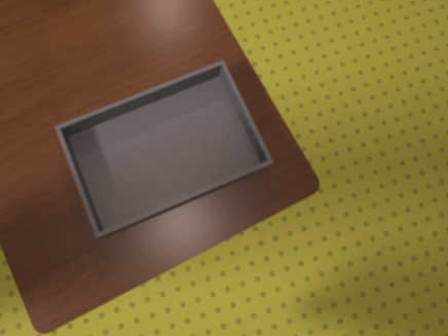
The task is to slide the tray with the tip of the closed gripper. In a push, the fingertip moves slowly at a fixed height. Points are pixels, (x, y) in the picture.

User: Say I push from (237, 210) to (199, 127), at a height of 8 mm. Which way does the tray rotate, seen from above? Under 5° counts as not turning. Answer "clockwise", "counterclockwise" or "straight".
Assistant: counterclockwise
